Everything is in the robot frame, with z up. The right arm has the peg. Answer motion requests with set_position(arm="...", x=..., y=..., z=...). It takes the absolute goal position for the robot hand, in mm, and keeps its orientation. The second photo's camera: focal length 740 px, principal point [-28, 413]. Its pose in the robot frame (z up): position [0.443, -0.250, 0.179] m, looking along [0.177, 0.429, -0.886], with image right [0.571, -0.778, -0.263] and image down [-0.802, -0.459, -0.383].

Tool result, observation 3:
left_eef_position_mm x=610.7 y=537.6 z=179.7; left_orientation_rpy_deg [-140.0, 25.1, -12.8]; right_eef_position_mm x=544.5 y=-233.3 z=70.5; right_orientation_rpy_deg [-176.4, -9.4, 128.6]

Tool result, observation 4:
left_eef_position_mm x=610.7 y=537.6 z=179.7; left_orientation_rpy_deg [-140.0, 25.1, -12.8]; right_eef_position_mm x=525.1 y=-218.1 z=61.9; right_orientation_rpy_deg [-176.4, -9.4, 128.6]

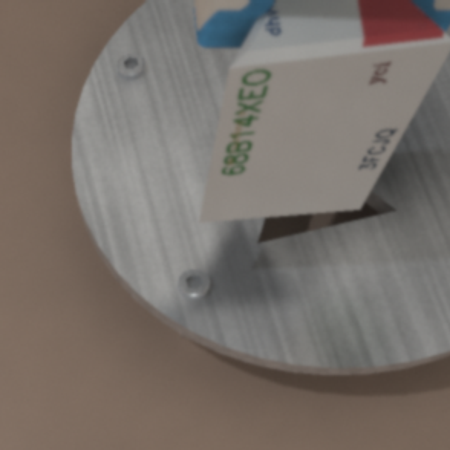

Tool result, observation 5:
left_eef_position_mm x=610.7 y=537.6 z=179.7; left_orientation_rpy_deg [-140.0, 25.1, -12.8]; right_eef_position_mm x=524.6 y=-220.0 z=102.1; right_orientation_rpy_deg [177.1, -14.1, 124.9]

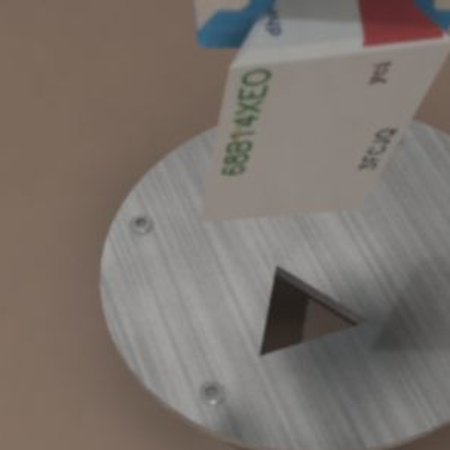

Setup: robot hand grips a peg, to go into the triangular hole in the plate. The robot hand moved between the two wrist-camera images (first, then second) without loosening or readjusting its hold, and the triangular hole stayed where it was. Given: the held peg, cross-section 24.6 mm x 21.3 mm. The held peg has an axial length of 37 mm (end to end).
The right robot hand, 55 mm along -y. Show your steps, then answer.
Now at x=524.6 y=-220.0 z=102.1
Move by x=0.0 y=-55.0 z=0.0
x: 524.6 + 0.0 = 524.6
y: -220.0 - 55.0 = -275.0
z: 102.1 + 0.0 = 102.1
=> set_position(arm="right", x=524.6, y=-275.0, z=102.1)
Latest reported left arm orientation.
[-140.0, 25.1, -12.8]
